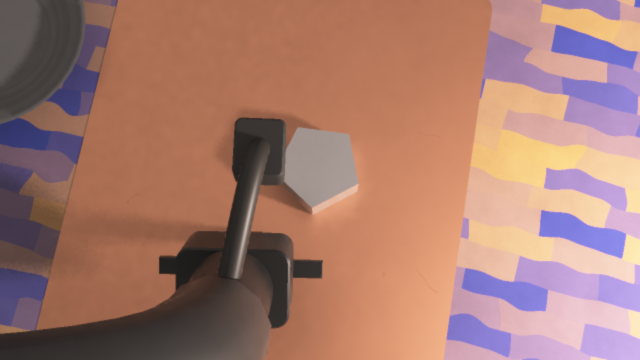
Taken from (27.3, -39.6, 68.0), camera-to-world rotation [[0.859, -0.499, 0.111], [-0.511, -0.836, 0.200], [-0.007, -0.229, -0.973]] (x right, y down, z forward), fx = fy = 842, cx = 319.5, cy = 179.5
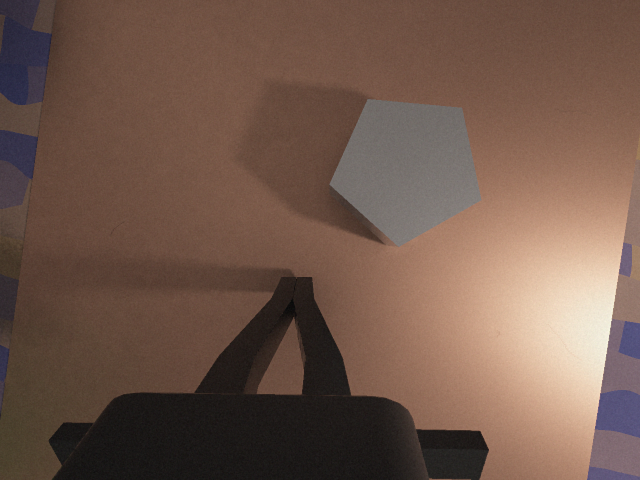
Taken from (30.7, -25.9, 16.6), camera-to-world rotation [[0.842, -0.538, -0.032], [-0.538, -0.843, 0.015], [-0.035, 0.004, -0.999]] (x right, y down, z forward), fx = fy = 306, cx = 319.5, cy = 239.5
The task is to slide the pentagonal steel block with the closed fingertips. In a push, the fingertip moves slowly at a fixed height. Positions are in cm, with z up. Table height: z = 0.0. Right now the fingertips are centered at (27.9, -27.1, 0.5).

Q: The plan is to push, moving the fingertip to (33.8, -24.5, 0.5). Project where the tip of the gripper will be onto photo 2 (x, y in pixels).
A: (365, 183)

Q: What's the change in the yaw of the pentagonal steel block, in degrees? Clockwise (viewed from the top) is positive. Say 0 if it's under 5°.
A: 15
